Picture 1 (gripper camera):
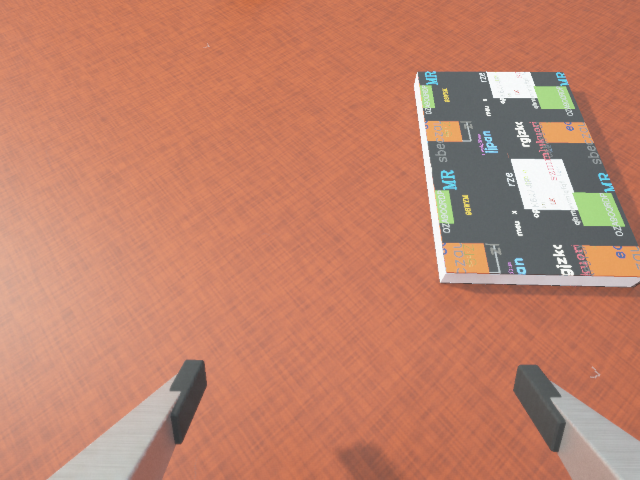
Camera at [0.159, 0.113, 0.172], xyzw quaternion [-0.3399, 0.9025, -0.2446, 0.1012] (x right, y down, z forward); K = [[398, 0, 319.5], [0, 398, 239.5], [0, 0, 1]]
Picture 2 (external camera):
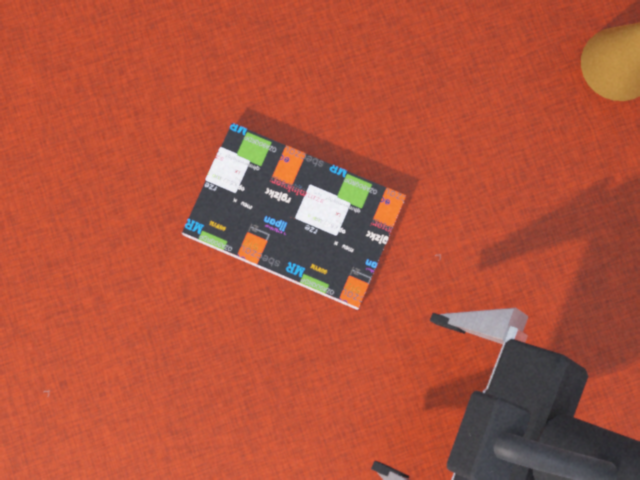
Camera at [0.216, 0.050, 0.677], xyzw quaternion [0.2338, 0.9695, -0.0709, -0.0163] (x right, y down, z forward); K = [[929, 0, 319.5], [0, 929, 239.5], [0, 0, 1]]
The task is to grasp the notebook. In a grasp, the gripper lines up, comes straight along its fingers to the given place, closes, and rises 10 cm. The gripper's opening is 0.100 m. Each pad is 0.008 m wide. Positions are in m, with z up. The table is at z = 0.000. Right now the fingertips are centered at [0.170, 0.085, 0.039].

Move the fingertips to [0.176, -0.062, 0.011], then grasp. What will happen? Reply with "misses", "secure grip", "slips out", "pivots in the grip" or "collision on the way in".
secure grip

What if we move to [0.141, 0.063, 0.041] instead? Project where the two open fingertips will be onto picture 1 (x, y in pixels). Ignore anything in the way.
[315, 380] and [636, 385]

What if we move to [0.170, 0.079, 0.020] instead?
[231, 372] and [501, 376]
